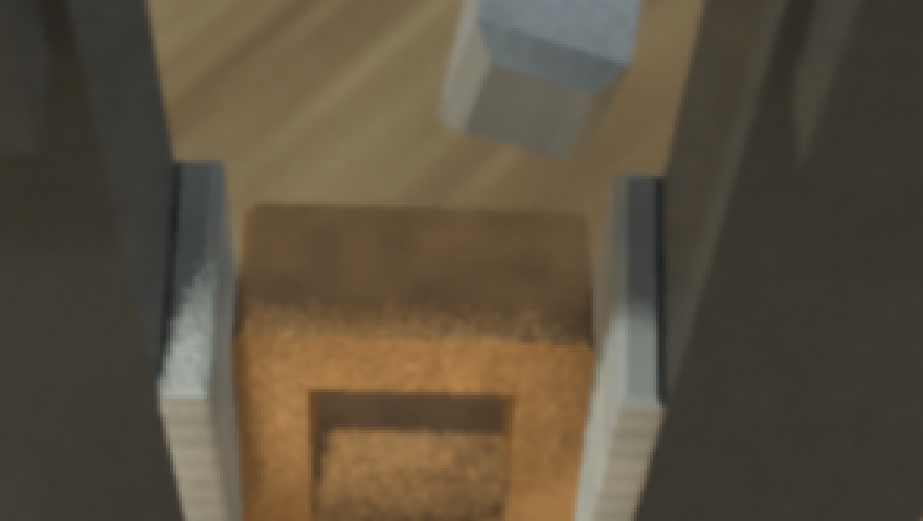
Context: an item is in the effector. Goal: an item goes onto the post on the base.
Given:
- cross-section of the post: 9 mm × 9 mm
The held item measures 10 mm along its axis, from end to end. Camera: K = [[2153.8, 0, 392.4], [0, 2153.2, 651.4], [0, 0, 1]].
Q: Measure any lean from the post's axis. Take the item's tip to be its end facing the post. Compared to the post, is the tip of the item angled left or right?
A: Left.
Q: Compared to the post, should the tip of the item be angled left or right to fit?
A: Right.
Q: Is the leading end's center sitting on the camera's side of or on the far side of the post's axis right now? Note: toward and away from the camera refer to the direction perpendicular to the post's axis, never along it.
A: Far side
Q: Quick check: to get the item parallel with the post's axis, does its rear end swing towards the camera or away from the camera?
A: Away
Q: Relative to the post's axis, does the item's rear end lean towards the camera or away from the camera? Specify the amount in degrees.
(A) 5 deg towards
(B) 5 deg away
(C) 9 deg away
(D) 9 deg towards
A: D
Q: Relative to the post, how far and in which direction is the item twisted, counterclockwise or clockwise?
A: It's twisted 13° counterclockwise.
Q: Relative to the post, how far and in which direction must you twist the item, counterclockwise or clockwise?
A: Twist it 13° clockwise.
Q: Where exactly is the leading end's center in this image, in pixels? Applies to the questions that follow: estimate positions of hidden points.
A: [413, 326]
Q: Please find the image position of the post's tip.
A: [527, 113]
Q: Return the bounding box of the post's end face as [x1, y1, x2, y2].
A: [463, 63, 593, 161]
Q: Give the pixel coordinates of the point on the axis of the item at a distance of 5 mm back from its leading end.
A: [411, 394]
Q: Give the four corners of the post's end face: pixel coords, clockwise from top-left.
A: [490, 63], [593, 94], [561, 161], [463, 131]
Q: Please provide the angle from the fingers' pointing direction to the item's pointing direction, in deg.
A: 73 deg
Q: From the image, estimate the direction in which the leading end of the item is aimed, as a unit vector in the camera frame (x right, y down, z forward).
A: [0.03, -0.81, 0.59]
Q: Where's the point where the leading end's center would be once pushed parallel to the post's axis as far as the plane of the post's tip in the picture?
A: [456, 127]
